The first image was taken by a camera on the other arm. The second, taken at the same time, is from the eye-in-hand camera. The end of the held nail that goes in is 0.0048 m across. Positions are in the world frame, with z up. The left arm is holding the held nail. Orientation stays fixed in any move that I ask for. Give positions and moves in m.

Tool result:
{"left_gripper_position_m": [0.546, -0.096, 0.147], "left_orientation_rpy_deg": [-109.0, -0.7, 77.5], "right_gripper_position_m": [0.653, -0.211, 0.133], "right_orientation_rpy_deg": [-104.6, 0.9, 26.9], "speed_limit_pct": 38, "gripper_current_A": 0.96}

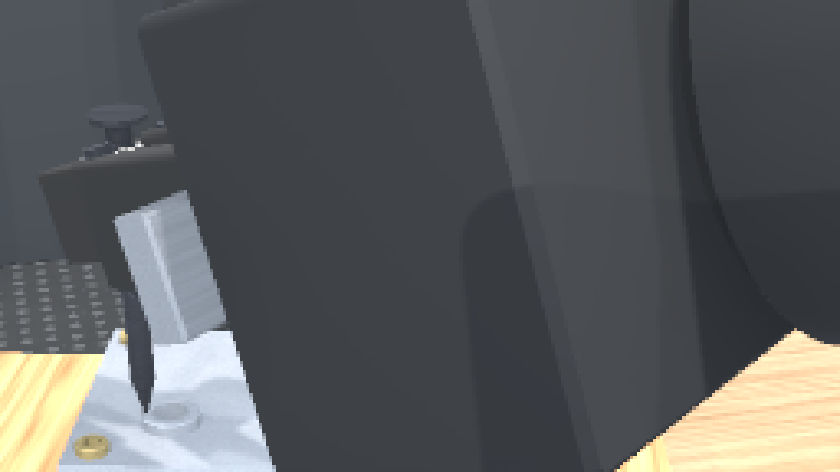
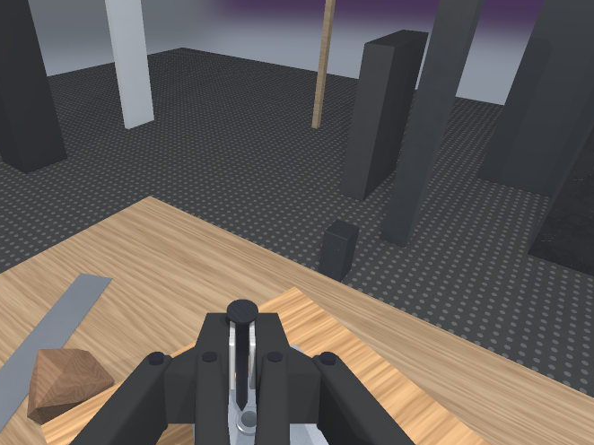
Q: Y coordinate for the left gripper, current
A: -0.096
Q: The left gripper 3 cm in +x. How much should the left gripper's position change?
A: [0.030, 0.000, 0.000]
